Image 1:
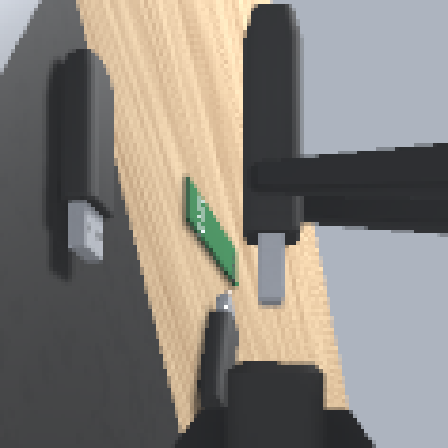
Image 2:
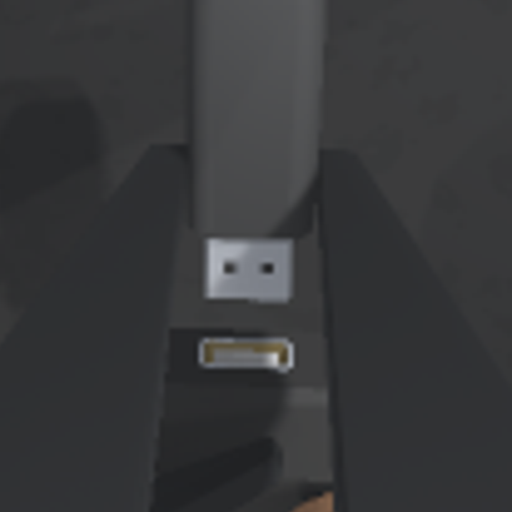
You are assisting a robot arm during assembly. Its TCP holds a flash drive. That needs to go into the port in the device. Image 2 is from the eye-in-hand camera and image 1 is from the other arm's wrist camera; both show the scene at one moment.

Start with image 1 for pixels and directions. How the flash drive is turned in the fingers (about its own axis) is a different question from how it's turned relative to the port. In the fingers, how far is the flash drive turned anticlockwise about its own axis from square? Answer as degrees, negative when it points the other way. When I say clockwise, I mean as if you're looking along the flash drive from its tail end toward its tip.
0
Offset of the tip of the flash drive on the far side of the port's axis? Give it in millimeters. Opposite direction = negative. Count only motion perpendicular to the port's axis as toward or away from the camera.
0.0
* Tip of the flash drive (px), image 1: (271, 303)
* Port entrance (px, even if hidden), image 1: (270, 365)
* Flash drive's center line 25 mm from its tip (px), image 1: (272, 168)
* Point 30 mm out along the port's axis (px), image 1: (271, 203)
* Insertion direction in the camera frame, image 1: [-0.01, 1.00, -0.05]
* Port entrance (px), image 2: (246, 353)
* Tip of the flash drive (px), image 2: (248, 291)
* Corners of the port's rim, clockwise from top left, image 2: (204, 341), (288, 344), (289, 366), (203, 363)
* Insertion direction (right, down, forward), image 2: [-0.01, 0.90, 0.44]
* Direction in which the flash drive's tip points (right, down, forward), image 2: [-0.01, 0.90, 0.44]
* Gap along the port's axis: 11.4 mm
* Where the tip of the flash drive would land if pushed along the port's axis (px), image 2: (246, 353)
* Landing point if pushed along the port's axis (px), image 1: (270, 365)
